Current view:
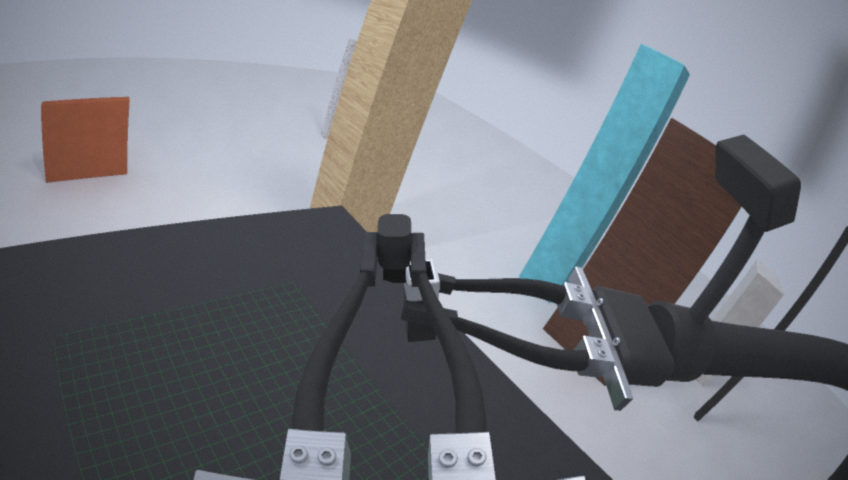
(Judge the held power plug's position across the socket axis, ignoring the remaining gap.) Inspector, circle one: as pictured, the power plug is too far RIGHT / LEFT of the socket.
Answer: Left
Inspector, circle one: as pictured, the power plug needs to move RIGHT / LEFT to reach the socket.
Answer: Right
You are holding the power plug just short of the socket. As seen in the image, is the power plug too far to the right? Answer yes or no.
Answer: No
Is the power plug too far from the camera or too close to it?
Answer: Too close to the camera, by 2.3 mm.
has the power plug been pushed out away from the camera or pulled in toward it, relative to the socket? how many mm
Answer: pulled in toward the camera, 2.3 mm
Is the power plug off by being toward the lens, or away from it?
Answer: Toward the lens, 2.3 mm.
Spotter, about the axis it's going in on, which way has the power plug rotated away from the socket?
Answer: Clockwise
